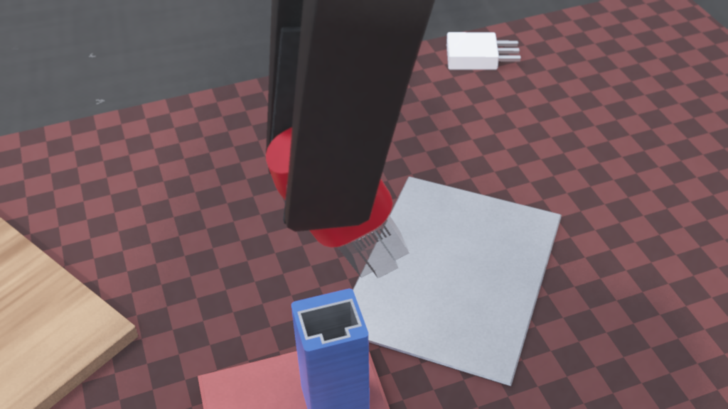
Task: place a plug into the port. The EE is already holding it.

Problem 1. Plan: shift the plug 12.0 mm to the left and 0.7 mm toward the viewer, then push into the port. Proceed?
Not yet. Swing the plug's top 22° to the right and 6° away from the viewer, pivoting on its leading end. Then make that move, and guide it straight in.
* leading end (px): (381, 254)
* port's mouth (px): (329, 318)
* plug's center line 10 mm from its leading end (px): (363, 229)
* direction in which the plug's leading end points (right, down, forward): [0.39, 0.57, 0.73]
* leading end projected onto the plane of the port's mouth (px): (381, 314)
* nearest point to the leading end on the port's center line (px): (325, 259)
